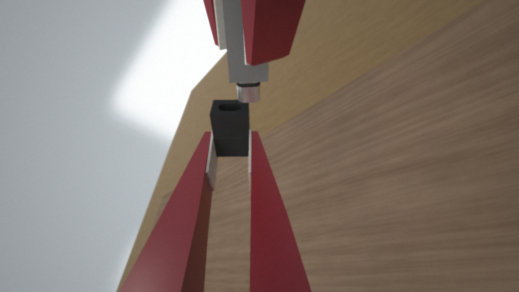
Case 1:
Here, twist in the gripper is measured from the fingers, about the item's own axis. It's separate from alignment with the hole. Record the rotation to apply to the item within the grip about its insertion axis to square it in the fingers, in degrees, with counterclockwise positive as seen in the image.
+30.8°
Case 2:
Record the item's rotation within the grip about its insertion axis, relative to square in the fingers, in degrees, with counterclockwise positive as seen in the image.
-30.8°
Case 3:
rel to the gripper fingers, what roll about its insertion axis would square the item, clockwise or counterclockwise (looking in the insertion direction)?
counterclockwise
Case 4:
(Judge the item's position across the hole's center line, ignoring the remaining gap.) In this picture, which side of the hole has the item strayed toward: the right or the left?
It has strayed toward the right.
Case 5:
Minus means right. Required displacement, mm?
9 mm
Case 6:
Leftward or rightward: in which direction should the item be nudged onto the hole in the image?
Leftward
